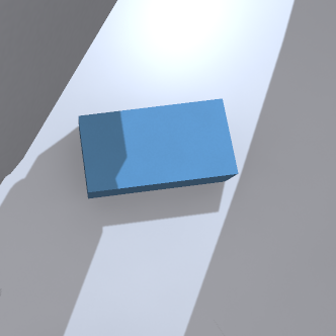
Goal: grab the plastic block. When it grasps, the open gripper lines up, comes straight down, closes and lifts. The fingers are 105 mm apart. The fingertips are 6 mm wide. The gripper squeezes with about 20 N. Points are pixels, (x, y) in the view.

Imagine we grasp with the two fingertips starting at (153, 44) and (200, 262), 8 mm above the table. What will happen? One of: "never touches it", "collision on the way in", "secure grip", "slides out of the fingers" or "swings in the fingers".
secure grip
